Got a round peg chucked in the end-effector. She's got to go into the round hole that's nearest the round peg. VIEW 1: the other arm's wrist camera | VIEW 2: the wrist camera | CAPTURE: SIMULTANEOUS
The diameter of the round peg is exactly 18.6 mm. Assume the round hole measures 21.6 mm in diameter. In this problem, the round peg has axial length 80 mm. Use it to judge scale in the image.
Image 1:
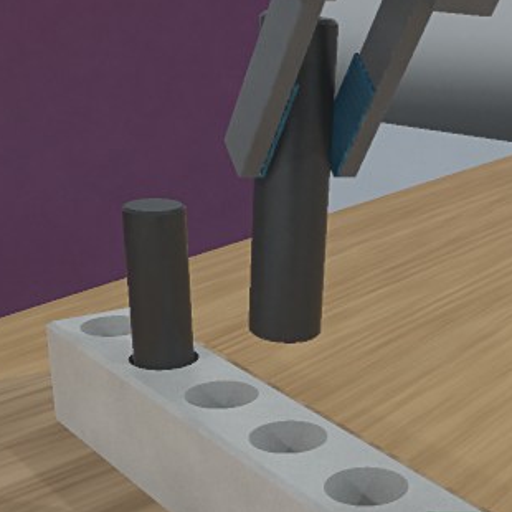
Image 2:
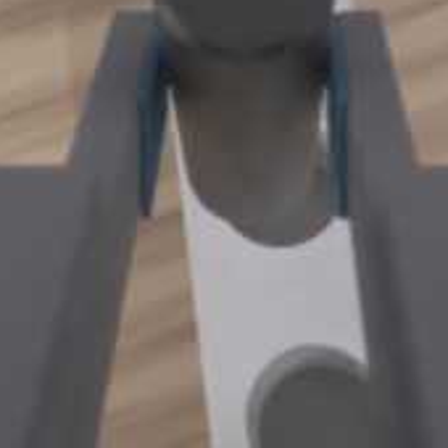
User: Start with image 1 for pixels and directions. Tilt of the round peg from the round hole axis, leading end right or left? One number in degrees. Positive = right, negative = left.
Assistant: -4

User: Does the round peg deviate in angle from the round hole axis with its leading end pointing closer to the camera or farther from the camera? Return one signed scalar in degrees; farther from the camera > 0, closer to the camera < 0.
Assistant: -2

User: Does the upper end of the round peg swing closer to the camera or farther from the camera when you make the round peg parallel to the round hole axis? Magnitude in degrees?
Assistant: 2 degrees closer

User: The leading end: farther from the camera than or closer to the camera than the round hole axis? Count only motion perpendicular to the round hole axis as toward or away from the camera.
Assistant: closer

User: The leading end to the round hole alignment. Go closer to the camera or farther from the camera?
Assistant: farther
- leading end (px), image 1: (284, 332)
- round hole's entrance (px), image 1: (288, 436)
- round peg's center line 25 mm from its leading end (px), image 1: (289, 239)
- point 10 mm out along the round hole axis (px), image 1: (287, 403)
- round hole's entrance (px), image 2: (280, 180)
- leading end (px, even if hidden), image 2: (249, 161)
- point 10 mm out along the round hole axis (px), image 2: (276, 165)
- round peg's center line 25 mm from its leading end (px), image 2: (248, 115)
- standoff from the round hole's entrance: 32.4 mm
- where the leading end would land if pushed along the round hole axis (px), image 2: (265, 209)
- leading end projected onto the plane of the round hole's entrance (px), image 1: (287, 444)

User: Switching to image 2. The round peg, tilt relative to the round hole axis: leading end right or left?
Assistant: left

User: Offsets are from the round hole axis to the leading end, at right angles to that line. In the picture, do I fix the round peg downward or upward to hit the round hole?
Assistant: Fix it upward in the picture.

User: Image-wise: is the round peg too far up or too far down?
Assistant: Too far down
